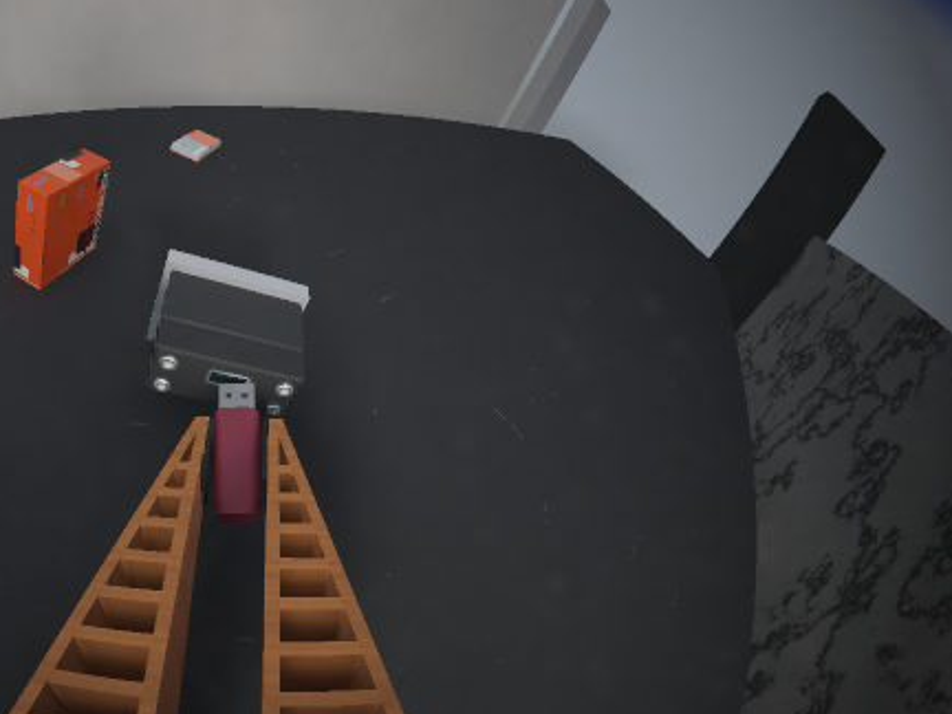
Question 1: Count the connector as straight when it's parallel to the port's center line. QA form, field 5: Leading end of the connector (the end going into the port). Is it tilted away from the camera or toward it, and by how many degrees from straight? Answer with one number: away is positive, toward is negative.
-2°

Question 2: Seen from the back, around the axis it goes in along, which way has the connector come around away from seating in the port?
Counterclockwise

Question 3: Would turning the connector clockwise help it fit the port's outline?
Yes.

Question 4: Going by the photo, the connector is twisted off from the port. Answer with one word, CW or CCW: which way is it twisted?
CCW

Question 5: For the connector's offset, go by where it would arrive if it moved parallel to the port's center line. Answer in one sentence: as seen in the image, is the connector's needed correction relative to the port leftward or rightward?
Its needed correction is leftward.

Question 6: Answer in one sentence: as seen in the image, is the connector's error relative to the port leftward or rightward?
Its error is rightward.

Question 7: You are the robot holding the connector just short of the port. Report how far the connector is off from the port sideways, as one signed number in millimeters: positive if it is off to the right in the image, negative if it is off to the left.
+3.3 mm

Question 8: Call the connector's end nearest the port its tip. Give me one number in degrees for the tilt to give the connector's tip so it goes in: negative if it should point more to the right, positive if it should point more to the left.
-2°

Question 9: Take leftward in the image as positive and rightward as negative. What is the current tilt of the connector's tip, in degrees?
2°

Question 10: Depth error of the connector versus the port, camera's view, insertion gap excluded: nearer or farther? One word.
farther

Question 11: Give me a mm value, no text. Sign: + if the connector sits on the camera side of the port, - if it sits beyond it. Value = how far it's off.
-2.6

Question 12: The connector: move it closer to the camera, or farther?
Closer
